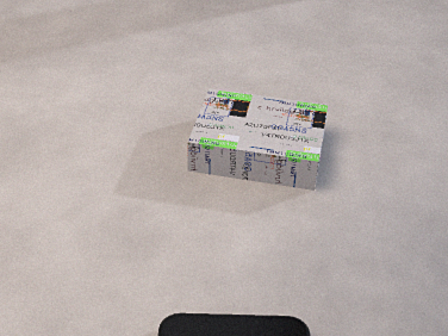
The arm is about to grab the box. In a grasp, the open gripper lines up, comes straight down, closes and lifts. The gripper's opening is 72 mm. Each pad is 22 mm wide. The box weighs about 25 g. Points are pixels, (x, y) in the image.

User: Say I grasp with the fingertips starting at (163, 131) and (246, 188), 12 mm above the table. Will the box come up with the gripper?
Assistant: No
